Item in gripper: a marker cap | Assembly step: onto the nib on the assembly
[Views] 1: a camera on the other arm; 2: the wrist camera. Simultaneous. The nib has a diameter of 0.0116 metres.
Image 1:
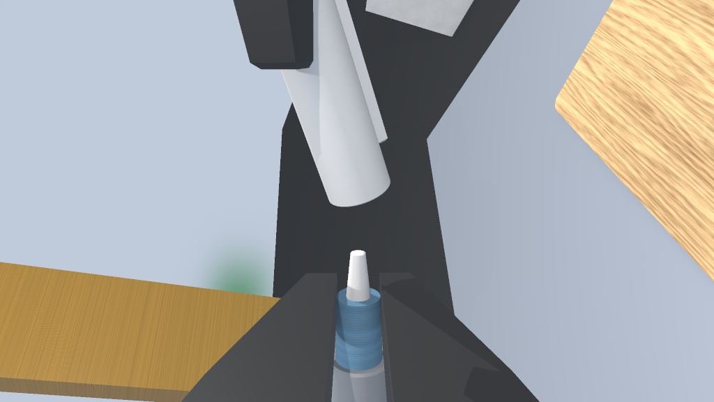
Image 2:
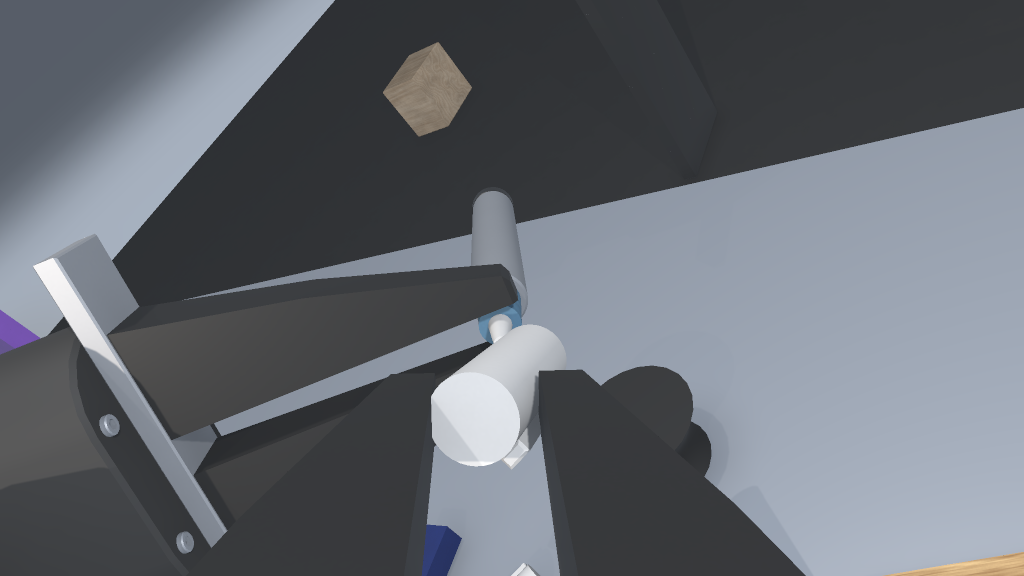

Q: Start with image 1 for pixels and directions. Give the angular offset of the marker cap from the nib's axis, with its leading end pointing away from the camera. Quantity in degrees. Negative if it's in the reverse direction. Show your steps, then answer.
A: If it were straight, the marker cap would be seen about 74° from end-on
It's seen about 65° from end-on
Its rear end leans 74 - 65 = 9° closer to the camera, so its leading end points farther from the camera
So: +9
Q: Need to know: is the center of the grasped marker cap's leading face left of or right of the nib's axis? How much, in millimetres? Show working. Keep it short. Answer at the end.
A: Leading end at (359, 190), nib at (358, 252)
Gap along the axis ≈ 13.1 mm
Pushed straight on, it lands at (360, 243)
Its miss has a component of 2.0 px right
Scale that way ≈ 4.24 px/mm
Offset = 2.0 / 4.24 = 0.5 mm
So: right, 0.5 mm
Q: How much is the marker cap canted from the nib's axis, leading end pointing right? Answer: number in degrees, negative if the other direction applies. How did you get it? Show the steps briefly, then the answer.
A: Leading end at (359, 190)
30 mm back along its center line: (318, 68)
If it were straight, that would be at (358, 58)
The difference has a component of 40.2 px left
At about 4.66 px/mm, that's 40.2 / 4.66 = 8.6 mm
Its rear end leans asin(8.6 / 30) = 17° that way, so its leading end points right
So: +17
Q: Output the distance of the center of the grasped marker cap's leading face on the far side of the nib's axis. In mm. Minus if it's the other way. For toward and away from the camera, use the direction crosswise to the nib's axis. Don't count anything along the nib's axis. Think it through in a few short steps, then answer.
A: Image 1: leading end at (359, 190), nib at (358, 252)
Image 2: leading end at (531, 359), nib at (501, 343)
Let g be the gap along the axis, d the offset away from image 1's camera, and s the offset to the right in image 1
s ≈ 0.5 mm
In image 1 it looks 14.5 mm out along the axis: 0.93 g + 0.38 d = 14.5
In image 2 it looks 6.1 mm across the axis (right is positive): 0.95 d + 0.31 s = 6.1
Solving: g = 13.0 mm, d = 6.3 mm
So: +6.3
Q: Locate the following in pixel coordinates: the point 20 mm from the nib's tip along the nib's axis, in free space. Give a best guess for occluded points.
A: (357, 168)
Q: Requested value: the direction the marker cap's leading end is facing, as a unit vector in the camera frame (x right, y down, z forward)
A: [0.29, 0.85, 0.43]
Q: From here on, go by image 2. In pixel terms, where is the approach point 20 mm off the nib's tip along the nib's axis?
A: (503, 382)
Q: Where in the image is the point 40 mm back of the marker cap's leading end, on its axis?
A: (481, 410)
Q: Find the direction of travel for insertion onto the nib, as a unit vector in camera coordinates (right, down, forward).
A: [-0.04, -0.33, 0.94]
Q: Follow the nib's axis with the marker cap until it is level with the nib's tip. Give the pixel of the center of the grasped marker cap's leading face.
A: (528, 335)
